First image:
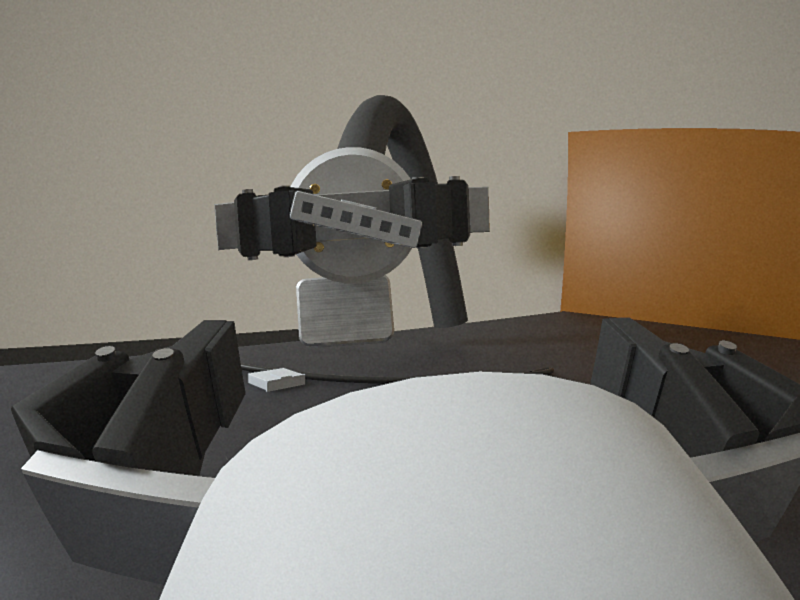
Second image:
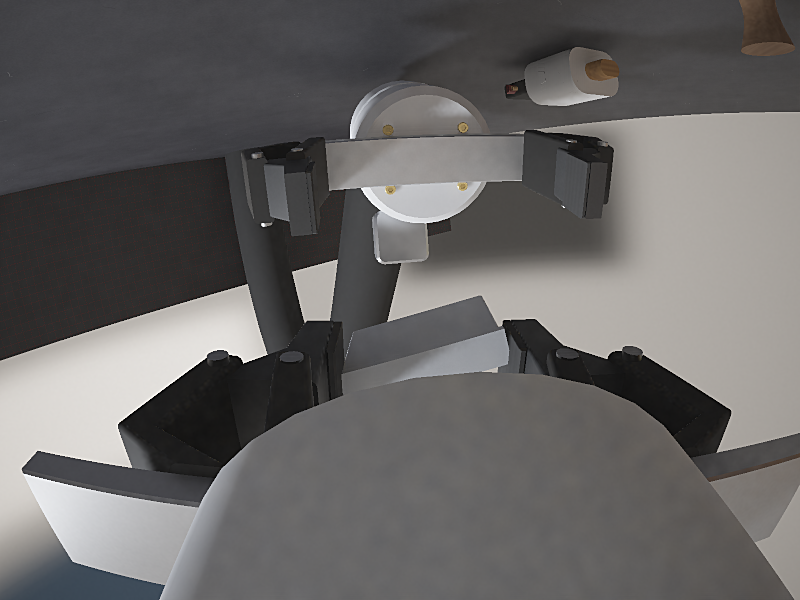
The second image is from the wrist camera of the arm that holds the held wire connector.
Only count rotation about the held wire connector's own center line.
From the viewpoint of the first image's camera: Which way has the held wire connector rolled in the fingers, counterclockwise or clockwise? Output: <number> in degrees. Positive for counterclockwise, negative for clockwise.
-17.3
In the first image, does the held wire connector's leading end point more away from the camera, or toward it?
Toward
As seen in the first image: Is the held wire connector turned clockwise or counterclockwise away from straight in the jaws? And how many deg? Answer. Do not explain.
Clockwise, 17.3°
